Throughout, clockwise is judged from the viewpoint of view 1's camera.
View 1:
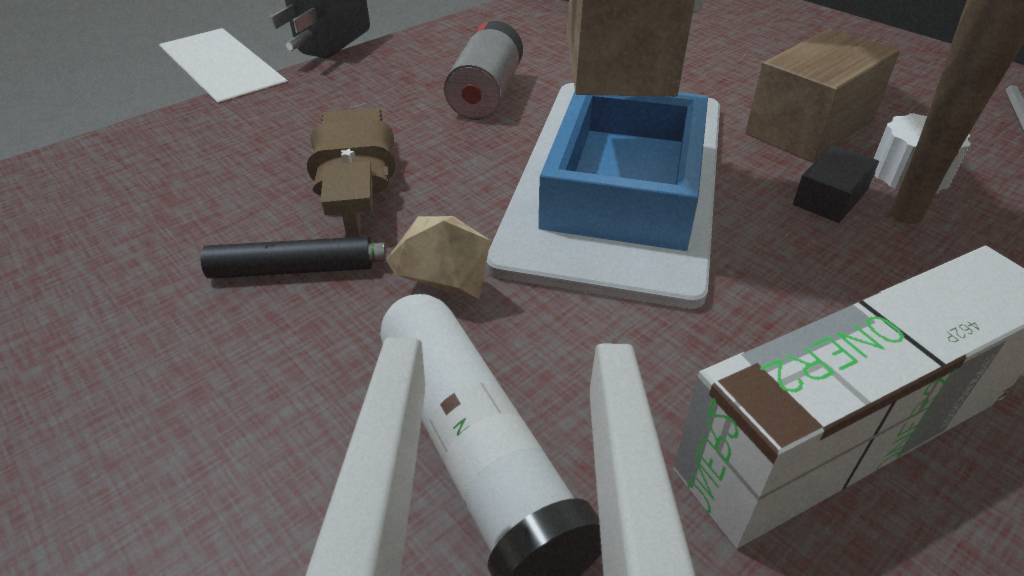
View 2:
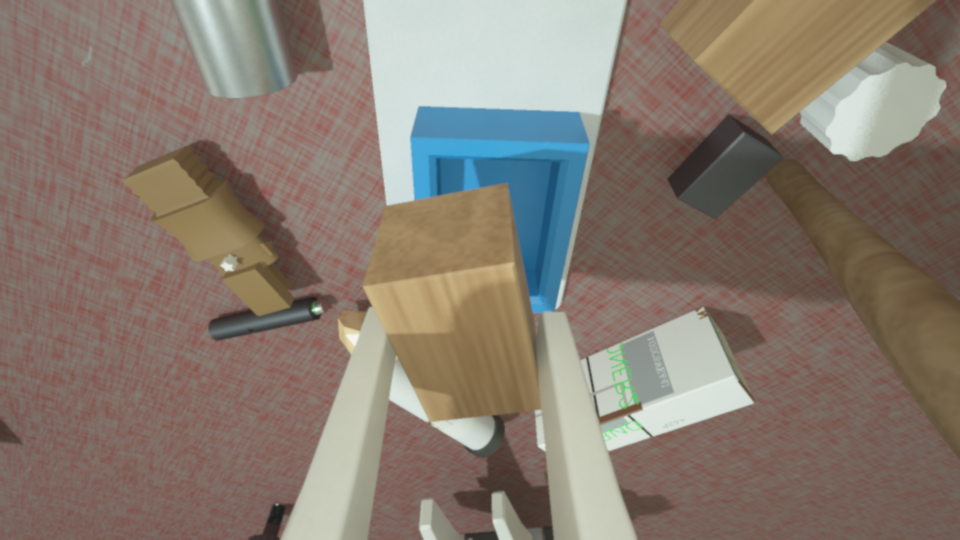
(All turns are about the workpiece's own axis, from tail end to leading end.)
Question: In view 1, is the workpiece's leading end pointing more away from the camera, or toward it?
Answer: Away

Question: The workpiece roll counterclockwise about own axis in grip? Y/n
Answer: Yes

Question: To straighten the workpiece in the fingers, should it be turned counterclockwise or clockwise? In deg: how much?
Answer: 14° clockwise
